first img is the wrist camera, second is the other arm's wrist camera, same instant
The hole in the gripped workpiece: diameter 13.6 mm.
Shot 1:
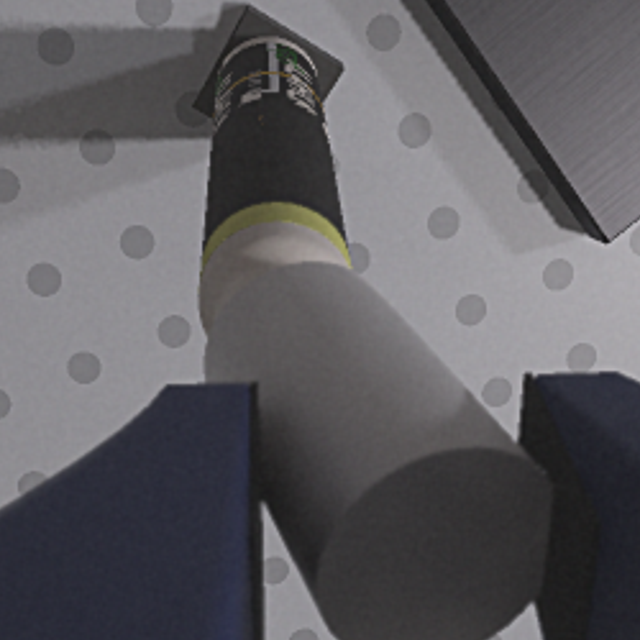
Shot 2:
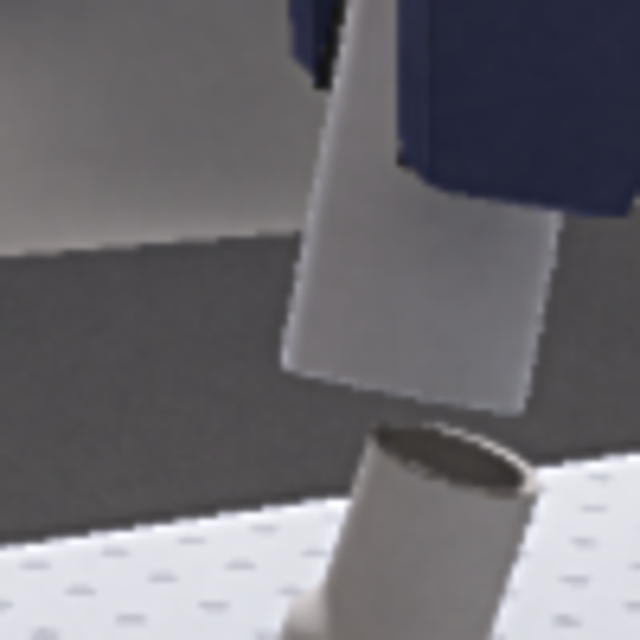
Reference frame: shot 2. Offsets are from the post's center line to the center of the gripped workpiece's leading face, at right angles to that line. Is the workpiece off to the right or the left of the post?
It's off to the left.
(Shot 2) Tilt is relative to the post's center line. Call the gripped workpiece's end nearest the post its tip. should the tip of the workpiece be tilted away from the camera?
yes
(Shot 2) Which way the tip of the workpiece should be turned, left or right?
It should be turned to the left.
